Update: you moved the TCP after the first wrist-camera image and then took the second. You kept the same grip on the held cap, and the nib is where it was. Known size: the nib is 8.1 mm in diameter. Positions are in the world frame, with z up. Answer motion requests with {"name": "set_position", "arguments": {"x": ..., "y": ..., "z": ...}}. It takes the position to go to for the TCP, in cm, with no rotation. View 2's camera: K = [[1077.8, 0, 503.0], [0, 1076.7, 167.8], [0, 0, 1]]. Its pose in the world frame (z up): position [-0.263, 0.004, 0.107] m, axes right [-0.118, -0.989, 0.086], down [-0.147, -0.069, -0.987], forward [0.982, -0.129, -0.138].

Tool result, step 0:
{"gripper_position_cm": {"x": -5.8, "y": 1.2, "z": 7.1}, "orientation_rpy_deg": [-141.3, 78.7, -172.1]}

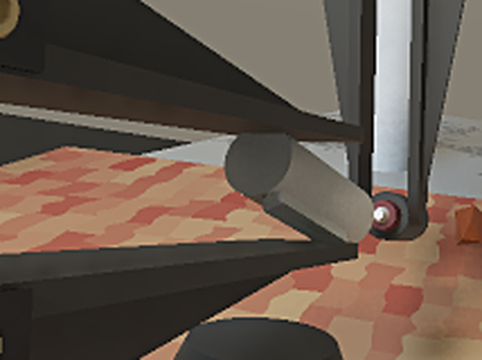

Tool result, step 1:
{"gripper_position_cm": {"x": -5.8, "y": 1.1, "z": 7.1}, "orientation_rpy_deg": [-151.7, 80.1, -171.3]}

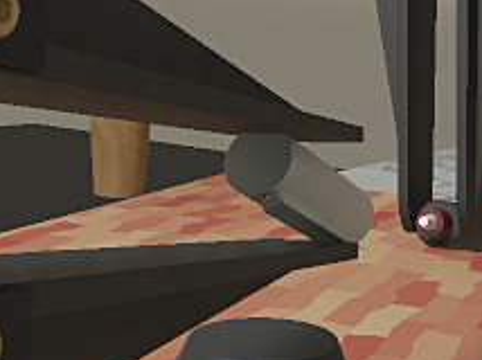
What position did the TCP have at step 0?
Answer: {"x": -5.8, "y": 1.2, "z": 7.1}
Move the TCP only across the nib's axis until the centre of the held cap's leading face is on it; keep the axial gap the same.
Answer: {"name": "set_position", "arguments": {"x": -5.6, "y": 1.4, "z": 7.3}}
